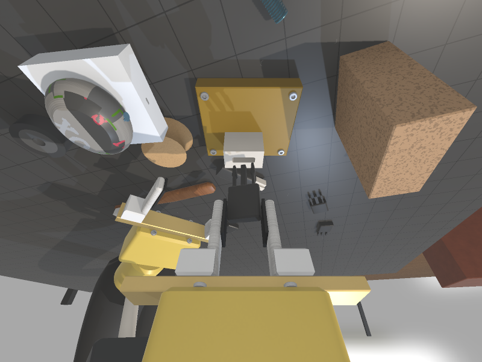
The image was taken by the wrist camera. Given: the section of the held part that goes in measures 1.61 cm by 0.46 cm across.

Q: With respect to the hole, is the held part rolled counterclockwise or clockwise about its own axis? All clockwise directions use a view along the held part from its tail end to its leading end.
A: counterclockwise

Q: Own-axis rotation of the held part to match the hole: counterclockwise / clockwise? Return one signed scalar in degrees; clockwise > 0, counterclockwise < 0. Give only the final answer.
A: 13

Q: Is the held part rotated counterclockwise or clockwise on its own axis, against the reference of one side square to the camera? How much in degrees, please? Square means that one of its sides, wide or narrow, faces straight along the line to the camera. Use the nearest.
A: 13 degrees counterclockwise

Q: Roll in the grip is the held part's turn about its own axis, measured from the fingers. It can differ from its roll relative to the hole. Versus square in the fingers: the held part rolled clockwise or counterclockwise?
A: counterclockwise

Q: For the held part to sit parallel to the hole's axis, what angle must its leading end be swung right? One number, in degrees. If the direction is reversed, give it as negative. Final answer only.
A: 0

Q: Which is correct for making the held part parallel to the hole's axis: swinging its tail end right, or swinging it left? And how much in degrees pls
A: 0 degrees

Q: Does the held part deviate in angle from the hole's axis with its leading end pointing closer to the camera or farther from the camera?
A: closer

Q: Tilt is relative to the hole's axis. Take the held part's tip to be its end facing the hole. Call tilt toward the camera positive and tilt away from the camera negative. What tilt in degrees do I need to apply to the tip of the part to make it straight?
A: -3°

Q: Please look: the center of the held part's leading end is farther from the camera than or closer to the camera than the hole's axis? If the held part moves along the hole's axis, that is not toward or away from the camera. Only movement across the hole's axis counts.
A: closer

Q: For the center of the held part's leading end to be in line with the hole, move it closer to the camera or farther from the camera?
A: farther
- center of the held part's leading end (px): (243,166)
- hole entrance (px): (243,160)
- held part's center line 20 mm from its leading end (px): (243,190)
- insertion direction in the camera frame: [0.00, -0.79, 0.61]
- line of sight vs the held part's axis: 50 degrees
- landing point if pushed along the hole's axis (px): (243,157)
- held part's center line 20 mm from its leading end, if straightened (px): (244,189)
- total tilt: 3 degrees
